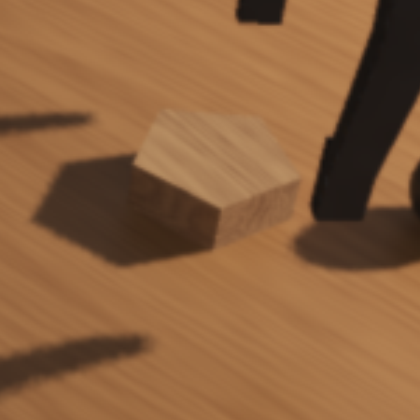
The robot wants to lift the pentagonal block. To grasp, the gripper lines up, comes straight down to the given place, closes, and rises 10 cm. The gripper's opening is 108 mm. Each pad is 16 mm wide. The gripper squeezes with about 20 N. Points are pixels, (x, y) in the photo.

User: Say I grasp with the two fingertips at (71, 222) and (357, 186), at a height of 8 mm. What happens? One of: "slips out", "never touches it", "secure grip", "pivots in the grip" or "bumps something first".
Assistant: secure grip
